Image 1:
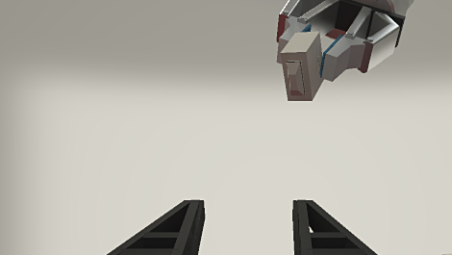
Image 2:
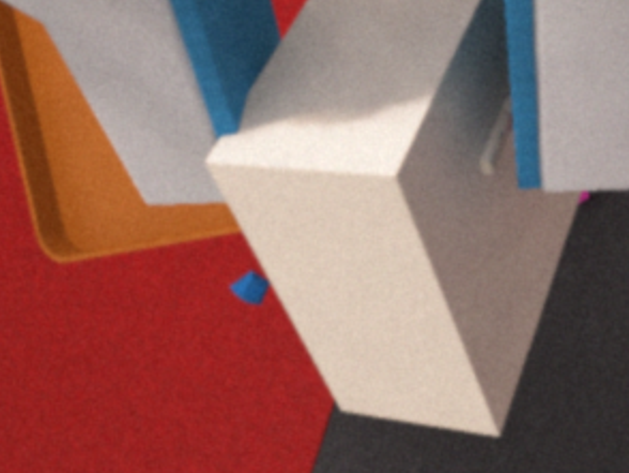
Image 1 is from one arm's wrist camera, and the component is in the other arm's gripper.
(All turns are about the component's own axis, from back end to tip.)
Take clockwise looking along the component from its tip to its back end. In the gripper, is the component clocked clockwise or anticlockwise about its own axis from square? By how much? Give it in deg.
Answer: anticlockwise, 17°
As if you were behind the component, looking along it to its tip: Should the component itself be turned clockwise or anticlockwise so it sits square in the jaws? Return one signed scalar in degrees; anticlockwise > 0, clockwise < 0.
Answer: 17
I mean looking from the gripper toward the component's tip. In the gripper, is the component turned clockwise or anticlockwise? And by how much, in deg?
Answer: clockwise, 17°
